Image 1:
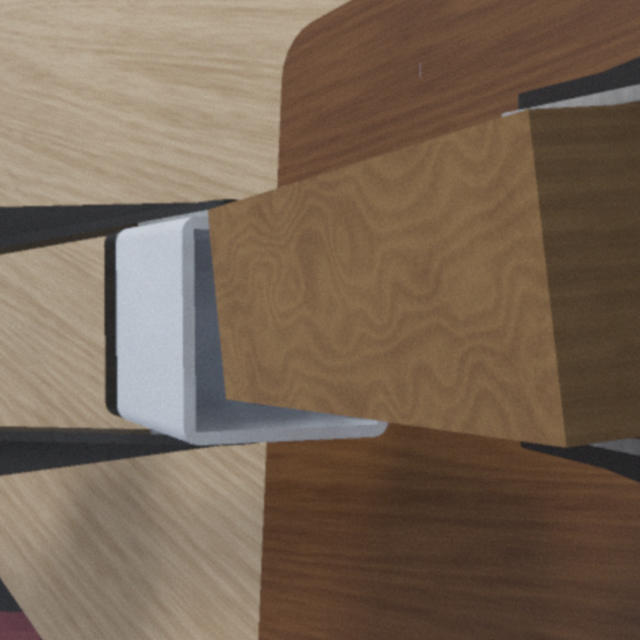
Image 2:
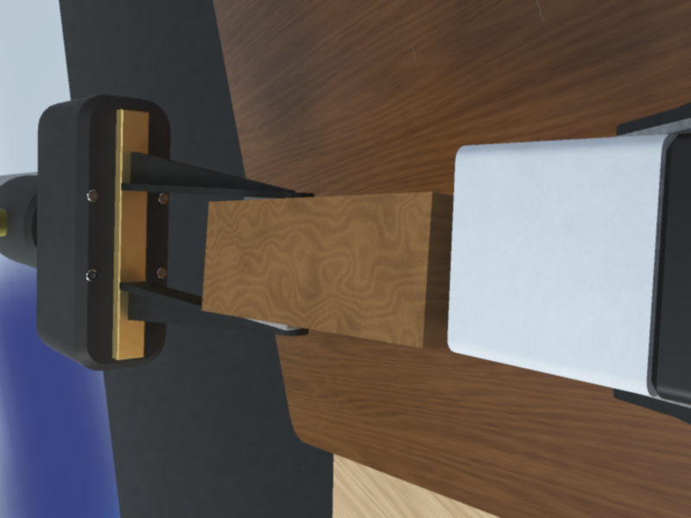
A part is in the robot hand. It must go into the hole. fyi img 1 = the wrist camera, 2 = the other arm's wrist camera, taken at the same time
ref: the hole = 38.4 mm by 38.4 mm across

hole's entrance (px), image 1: (287, 328)
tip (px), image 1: (303, 296)
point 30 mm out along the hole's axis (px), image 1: (366, 334)
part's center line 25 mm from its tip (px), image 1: (370, 290)
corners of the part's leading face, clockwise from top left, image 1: (207, 210), (376, 198), (395, 378), (226, 399)
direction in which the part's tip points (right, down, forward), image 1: [-0.26, 0.07, 0.96]
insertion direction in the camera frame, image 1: [-0.28, 0.03, 0.96]
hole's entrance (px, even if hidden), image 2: (514, 248)
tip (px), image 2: (475, 273)
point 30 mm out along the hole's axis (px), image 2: (416, 241)
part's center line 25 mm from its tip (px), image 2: (398, 268)
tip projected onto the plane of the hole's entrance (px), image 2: (509, 277)
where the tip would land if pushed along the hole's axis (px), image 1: (281, 295)
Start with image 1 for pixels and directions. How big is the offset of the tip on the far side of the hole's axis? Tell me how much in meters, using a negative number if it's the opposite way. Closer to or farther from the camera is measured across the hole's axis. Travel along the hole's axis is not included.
-0.002
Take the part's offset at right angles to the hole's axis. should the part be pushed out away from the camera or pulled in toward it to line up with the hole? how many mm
pushed out away from the camera, 2 mm
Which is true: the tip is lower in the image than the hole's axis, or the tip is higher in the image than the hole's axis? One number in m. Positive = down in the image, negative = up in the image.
-0.006
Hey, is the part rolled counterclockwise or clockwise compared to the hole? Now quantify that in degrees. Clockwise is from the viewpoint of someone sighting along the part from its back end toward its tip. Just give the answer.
4.5° counterclockwise
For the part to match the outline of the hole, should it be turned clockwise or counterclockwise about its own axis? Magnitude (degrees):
4.5° clockwise
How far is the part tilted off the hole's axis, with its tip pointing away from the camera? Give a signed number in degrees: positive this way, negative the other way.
1.1
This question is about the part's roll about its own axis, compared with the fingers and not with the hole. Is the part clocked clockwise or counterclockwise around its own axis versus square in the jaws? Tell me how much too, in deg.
4.6° counterclockwise
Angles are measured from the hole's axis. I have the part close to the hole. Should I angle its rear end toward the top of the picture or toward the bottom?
Bottom
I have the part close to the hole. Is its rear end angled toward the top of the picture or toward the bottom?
Top
